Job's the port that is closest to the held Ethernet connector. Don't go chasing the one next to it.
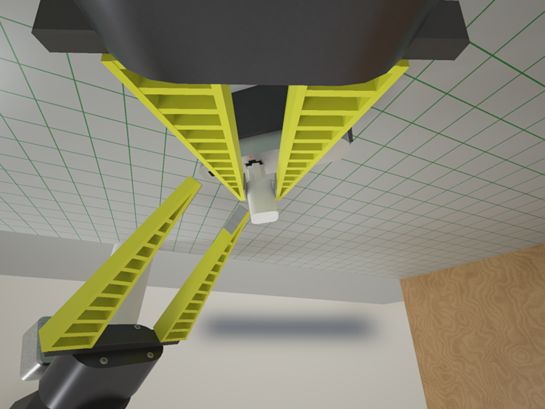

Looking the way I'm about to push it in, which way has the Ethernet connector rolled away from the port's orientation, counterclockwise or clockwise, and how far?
Clockwise, 21°.
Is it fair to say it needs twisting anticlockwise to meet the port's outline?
Yes
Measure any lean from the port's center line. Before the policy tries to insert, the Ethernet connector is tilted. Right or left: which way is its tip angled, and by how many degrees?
Left, 10 degrees
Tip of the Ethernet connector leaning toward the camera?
No
